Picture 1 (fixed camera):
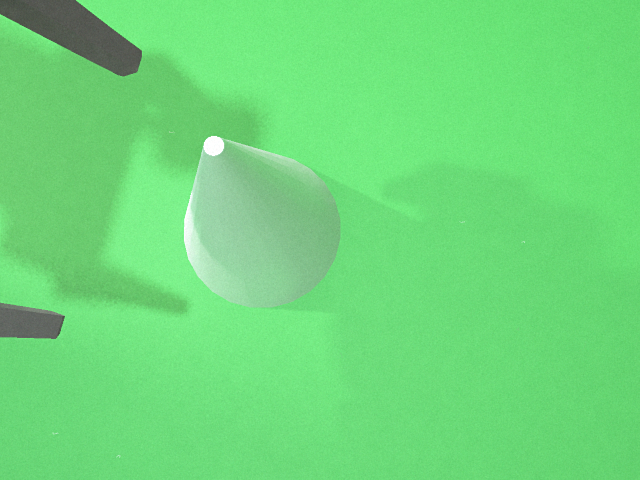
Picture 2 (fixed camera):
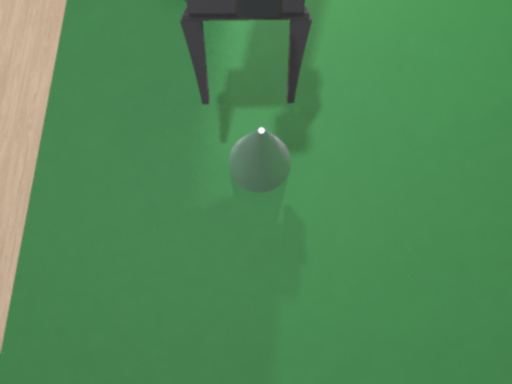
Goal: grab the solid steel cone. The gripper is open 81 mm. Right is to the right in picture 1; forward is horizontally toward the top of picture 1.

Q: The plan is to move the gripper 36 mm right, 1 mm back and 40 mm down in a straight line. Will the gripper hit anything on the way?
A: No
